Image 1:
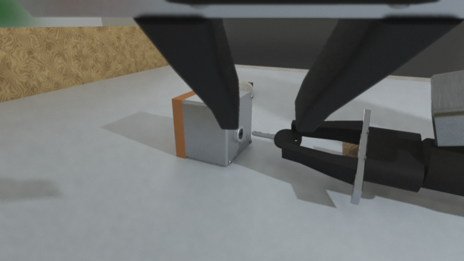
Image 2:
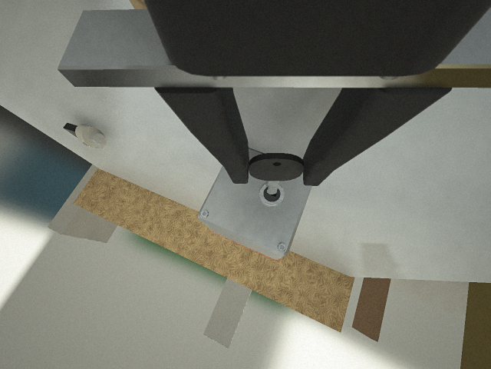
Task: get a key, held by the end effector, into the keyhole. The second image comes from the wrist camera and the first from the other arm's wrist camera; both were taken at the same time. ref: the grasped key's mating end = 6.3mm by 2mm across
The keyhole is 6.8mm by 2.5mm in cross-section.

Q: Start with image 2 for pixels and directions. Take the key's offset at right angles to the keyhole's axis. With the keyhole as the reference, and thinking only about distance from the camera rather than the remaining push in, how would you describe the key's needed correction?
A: Further from the camera
